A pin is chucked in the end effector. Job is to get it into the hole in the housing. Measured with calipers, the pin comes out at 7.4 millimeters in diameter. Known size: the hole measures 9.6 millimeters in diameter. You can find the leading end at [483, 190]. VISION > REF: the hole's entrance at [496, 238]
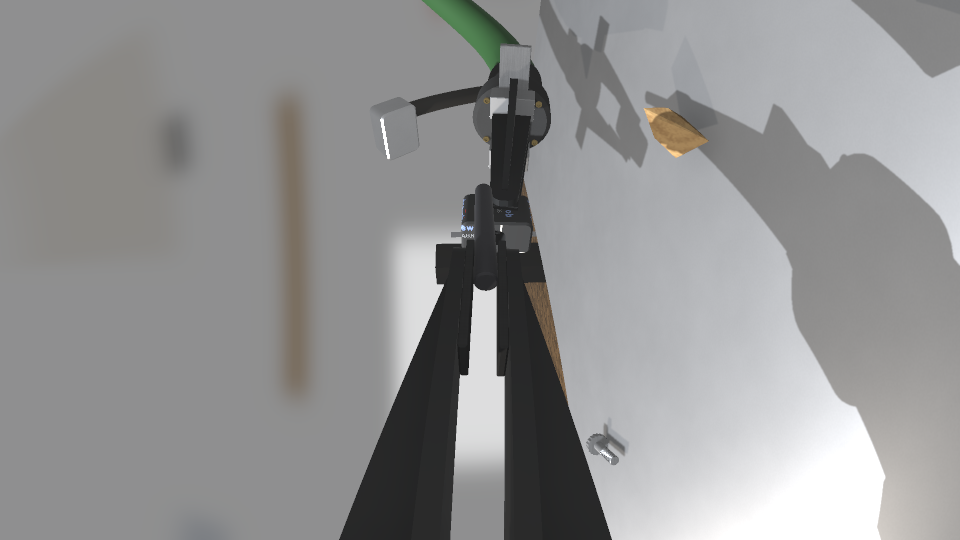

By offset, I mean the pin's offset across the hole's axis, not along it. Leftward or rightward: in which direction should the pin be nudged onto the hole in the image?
Rightward
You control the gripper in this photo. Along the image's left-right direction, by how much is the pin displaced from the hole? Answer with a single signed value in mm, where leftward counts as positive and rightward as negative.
+5.5 mm
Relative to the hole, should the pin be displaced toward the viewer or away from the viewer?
Away from the viewer
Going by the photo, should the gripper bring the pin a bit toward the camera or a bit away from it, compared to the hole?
A bit away from the camera, 29.1 mm.
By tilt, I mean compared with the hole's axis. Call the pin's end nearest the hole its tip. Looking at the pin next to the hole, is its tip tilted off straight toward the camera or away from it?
Its tip is tilted off away from the camera.
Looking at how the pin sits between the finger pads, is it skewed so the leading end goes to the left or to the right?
left
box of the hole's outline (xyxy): [486, 230, 505, 245]
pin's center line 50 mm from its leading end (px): [485, 259]
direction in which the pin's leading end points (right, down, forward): [-0.01, -0.63, 0.78]
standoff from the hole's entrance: 1.7 mm
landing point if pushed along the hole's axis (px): [483, 188]
